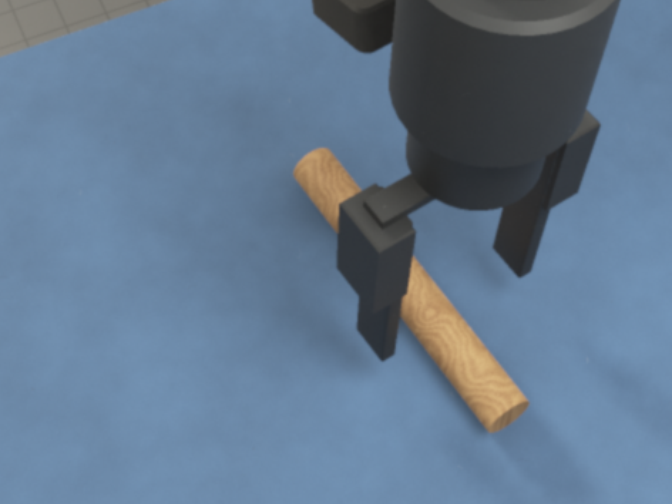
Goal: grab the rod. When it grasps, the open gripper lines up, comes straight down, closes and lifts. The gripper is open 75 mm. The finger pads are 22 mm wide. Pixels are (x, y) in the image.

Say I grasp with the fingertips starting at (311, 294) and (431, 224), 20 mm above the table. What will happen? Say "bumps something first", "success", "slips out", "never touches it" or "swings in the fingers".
slips out
